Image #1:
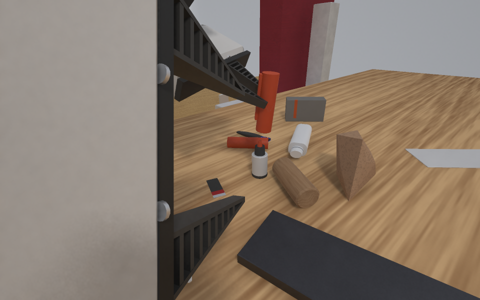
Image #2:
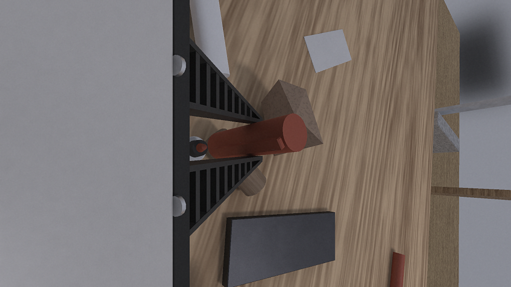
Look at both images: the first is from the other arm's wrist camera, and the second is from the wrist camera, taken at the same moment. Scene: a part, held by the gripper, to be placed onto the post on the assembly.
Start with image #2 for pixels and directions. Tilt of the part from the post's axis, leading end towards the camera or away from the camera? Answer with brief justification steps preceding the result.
Leading end at x=219, y=145
50 mm back along its center line: x=283, y=134
If it were straight, that would be at x=274, y=135
The difference has a component of 9.3 px away from the camera
At about 1.75 px/mm, that's 9.3 / 1.75 = 5.3 mm
Its back end leans asin(5.3 / 50) = 6° that way, so its leading end points towards the camera
Answer: Towards

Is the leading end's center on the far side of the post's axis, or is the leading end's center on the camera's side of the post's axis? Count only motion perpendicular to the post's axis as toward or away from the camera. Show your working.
Image #2: leading end at x=219, y=145, post at x=204, y=147
Image #1: leading end at x=263, y=130, post at x=259, y=140
Let g be the gap along the axis, d the offset away from image #2's camera, and s the offset downward in image #2
s ≈ 1.0 mm
In image #2 it looks 8.5 mm out along the axis: 0.4 g + 0.91 d - 0.01 s = 8.5
In image #1 it looks 10.7 mm out along the axis: 0.9 g - 0.1 d - 0.41 s = 10.7
Solving: g = 12.8 mm, d = 3.7 mm
Answer: Far side

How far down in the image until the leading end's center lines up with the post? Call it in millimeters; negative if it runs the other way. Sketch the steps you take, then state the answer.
Leading end at x=219, y=145, post at x=204, y=147
Gap along the axis ≈ 12.7 mm
Pushed straight on, it lands at x=209, y=147
Its miss has a component of 1.5 px down in the image
Scale that way ≈ 1.58 px/mm
Offset = 1.5 / 1.58 = 0.9 mm
Answer: -0.9

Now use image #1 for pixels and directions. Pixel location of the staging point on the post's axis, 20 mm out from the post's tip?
x=260, y=122

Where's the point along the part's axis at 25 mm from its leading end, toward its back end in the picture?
x=266, y=106

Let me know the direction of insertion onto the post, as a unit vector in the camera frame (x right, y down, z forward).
[0.03, 0.89, 0.46]

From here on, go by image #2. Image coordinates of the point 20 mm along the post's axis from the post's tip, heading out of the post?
x=218, y=144

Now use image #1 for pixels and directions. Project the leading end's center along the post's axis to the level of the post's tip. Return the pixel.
x=263, y=141

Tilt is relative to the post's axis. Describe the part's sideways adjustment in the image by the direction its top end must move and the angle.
Left, 6°

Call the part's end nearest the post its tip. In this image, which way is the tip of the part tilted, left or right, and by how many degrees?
Left, 6 degrees
